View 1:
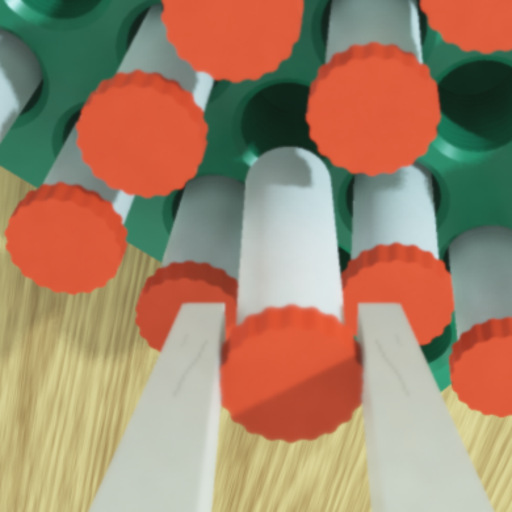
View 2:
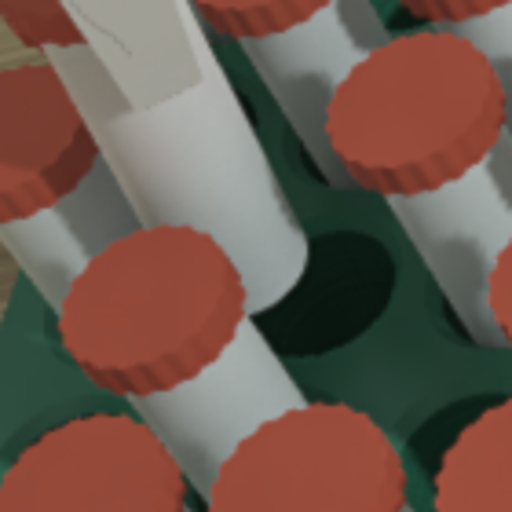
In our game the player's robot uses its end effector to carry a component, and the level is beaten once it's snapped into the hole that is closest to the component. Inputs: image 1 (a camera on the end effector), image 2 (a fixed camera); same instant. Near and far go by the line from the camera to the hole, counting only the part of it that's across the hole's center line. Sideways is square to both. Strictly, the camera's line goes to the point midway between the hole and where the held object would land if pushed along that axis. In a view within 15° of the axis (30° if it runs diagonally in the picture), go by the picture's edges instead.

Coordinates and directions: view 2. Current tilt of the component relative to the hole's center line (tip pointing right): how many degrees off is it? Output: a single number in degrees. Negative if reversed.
-4
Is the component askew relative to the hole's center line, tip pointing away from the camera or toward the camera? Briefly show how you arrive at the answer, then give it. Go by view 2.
Tip at (244, 267)
30 mm back along its center line: (171, 130)
If it were straight, that would be at (148, 126)
The difference has a component of 14.1 px toward the camera
At about 5.26 px/mm, that's 14.1 / 5.26 = 2.7 mm
Its back end leans asin(2.7 / 30) = 5° that way, so its tip points away from the camera
Answer: Away
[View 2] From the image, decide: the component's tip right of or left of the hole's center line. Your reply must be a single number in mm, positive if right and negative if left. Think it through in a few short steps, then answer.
Tip at (244, 267), hole at (316, 285)
Gap along the axis ≈ 10.5 mm
Pushed straight in, it lands at (275, 312)
Its miss has a component of 49.3 px left
Scale that way ≈ 7.53 px/mm
Offset = 49.3 / 7.53 = 6.5 mm
Answer: -6.5
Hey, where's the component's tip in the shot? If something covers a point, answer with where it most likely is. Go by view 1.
(288, 183)
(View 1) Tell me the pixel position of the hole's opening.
(289, 131)
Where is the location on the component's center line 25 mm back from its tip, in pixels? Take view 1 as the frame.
(289, 244)
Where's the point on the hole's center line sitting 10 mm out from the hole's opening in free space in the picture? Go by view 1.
(285, 155)
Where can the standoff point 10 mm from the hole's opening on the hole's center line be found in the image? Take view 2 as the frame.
(287, 241)
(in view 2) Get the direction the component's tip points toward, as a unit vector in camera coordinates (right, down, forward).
[0.15, 0.62, 0.77]
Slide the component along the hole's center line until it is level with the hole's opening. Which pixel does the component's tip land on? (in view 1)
(291, 158)
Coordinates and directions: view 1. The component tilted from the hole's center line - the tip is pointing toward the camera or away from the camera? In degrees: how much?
5° away
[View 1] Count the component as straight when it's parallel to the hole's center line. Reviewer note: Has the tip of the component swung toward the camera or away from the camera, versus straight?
The tip has swung 5° away from the camera.
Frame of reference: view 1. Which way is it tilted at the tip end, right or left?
left
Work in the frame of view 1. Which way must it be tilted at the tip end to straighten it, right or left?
right
